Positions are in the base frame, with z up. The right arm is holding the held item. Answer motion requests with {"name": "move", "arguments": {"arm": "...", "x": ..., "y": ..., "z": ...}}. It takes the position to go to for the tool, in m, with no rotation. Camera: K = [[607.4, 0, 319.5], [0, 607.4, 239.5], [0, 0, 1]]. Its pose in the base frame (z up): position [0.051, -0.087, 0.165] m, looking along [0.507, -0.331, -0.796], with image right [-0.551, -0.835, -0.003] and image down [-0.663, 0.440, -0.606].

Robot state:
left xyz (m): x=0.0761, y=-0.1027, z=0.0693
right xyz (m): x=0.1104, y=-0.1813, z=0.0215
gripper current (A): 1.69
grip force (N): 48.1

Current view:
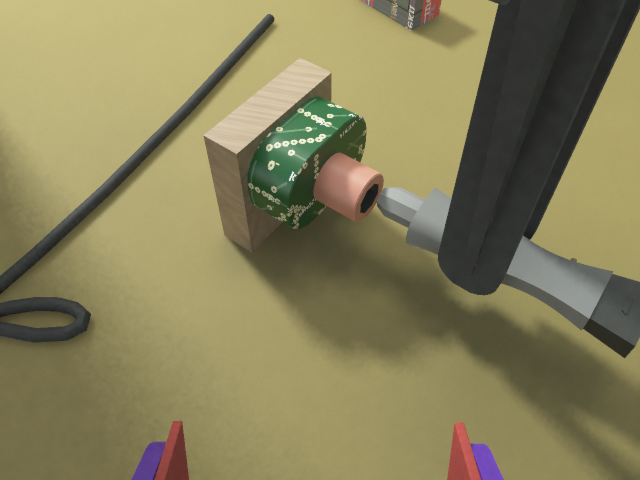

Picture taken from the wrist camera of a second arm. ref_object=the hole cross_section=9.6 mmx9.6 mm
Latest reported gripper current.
1.69 A
